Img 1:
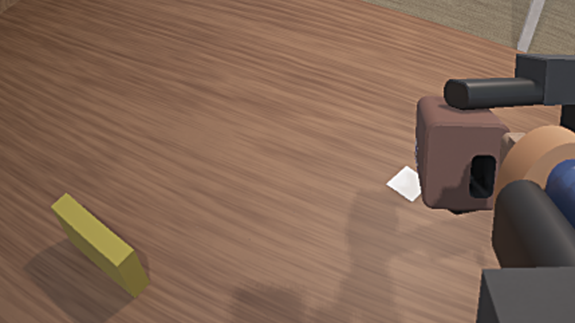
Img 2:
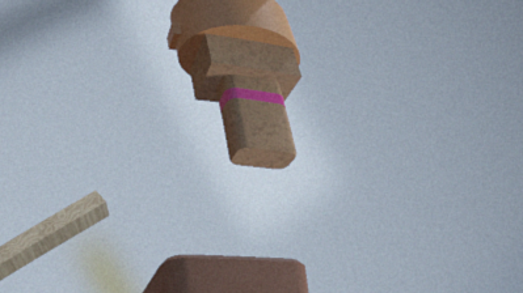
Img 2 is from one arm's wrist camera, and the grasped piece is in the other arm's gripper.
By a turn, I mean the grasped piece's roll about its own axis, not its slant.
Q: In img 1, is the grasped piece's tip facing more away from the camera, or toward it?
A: away
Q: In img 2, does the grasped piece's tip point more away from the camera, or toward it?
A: toward
